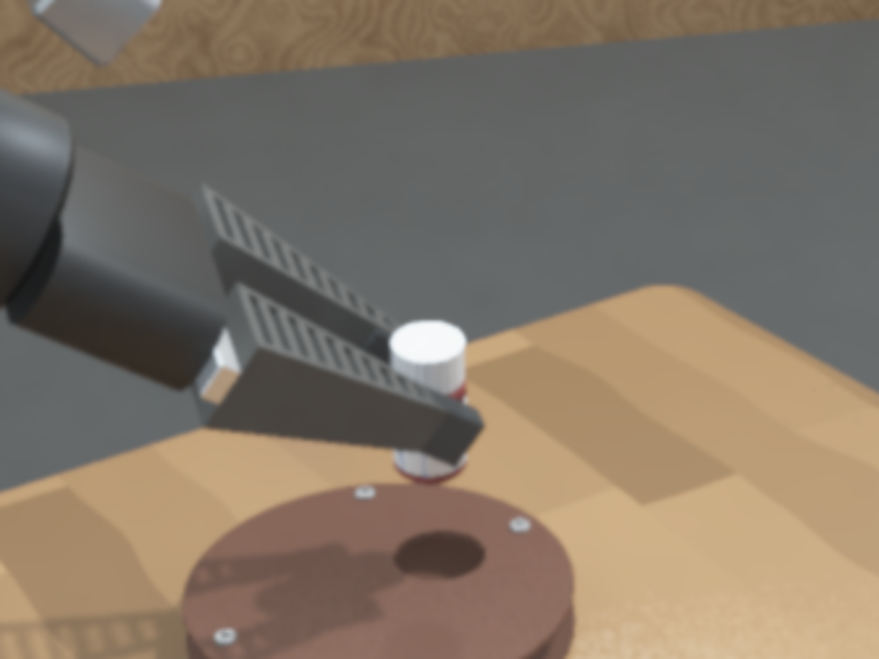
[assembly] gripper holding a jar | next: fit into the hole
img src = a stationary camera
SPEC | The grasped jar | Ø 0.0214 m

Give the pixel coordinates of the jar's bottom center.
(430, 467)

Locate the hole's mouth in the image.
(439, 555)

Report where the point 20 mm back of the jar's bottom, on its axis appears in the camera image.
(429, 411)

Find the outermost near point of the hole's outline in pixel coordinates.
(441, 580)

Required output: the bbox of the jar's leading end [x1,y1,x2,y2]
[400, 449, 460, 485]

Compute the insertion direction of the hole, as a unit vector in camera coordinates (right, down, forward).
[0.02, 0.90, 0.44]

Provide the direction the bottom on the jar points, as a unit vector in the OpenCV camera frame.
[-0.01, 0.85, 0.53]

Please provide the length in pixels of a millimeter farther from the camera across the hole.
1.8

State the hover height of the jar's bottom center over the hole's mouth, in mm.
30.5

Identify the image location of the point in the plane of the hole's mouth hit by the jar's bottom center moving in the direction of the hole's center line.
(435, 555)

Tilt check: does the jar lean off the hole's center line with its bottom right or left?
left

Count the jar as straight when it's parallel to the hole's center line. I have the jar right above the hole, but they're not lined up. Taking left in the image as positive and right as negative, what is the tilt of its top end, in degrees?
-2°

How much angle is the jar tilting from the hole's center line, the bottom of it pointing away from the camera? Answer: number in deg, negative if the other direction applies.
6

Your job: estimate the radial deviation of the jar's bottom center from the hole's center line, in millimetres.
1.4
